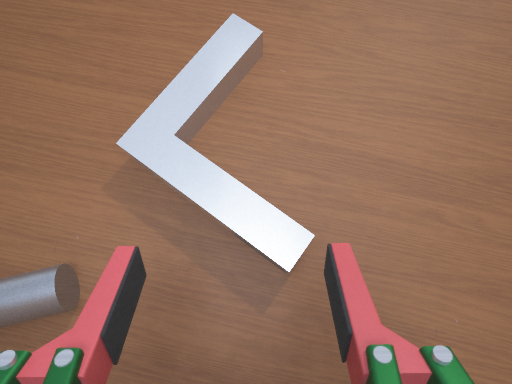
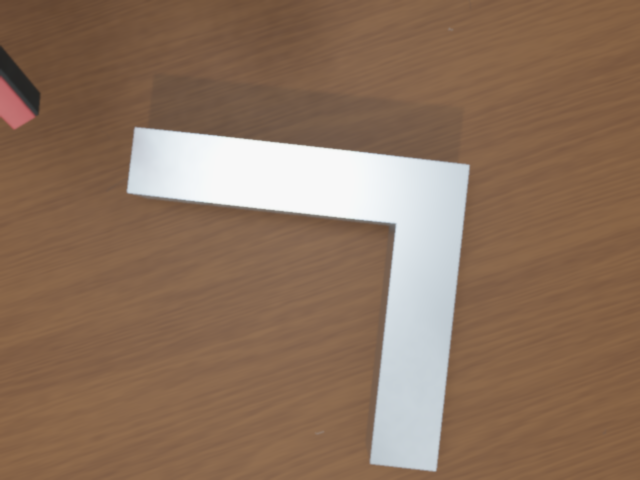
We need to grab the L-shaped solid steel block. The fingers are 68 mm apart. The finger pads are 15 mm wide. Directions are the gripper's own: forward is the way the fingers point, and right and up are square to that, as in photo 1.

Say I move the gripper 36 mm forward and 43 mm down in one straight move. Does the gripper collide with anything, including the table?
No.
